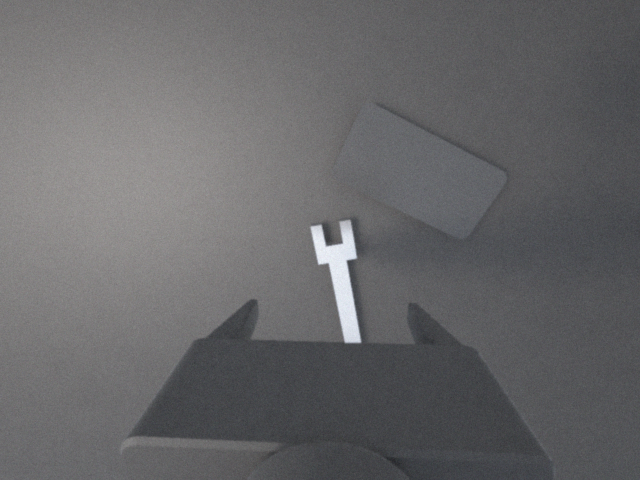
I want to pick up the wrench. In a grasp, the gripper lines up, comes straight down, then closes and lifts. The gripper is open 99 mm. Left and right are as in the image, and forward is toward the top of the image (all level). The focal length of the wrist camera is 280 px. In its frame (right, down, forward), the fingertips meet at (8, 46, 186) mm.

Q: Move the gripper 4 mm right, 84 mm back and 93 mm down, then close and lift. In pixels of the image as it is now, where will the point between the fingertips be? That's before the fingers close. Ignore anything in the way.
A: (335, 326)

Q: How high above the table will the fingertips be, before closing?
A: 6 mm

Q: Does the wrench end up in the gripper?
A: Yes.

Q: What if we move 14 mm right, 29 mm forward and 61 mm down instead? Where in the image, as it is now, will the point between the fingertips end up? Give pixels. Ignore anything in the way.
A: (349, 238)

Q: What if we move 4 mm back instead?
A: (331, 314)

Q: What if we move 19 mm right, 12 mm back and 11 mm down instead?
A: (359, 315)

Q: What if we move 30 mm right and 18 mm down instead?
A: (374, 296)
